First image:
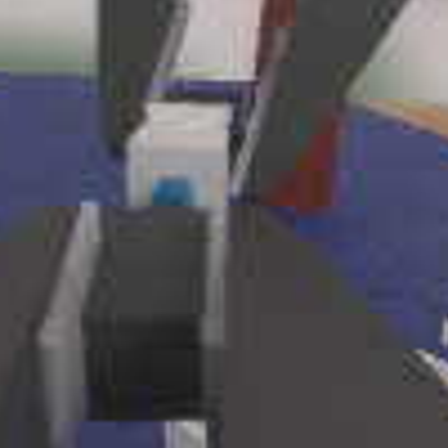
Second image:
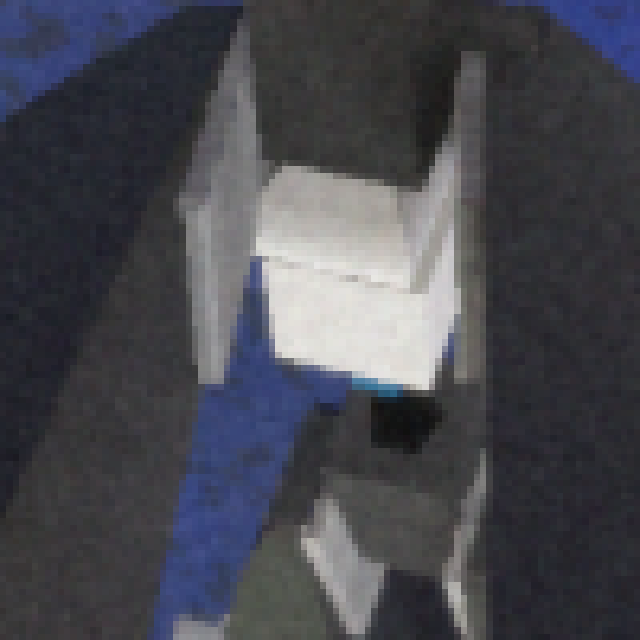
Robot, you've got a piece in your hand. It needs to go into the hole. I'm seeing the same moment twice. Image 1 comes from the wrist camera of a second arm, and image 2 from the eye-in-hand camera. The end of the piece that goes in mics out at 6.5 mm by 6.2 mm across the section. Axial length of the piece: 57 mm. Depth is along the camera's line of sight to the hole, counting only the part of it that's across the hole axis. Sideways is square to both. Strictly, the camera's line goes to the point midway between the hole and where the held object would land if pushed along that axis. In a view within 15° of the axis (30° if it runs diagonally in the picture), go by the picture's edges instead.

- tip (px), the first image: (166, 214)
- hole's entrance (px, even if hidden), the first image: (162, 255)
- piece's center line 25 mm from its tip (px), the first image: (185, 168)
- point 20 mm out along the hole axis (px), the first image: (172, 185)
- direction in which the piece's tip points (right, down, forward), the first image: [-0.06, 0.21, -0.98]
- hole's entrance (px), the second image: (404, 417)
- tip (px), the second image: (384, 366)
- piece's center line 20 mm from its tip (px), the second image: (373, 219)
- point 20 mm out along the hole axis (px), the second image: (370, 316)
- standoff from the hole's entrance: 10.8 mm
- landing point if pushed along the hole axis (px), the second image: (401, 417)
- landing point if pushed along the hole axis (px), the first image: (160, 254)
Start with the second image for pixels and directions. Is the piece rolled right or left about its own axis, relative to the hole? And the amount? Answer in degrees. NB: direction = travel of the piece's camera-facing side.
2 degrees right
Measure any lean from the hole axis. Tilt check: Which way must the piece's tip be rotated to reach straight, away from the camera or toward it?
The tip must be rotated 7° away from the camera.
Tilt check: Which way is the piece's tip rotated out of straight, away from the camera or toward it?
The tip is rotated 7° toward the camera.
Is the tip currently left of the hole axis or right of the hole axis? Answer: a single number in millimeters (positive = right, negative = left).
-0.2
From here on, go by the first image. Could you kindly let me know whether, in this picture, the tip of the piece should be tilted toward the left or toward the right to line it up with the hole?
The tip should be tilted toward the right.
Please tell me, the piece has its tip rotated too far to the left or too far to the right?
Too far to the left.
